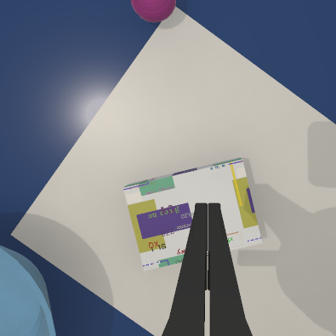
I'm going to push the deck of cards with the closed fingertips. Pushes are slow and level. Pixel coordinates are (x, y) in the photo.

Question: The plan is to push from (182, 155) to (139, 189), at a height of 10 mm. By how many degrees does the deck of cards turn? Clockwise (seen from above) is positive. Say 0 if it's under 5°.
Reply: -16

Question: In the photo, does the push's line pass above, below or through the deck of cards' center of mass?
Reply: Above it
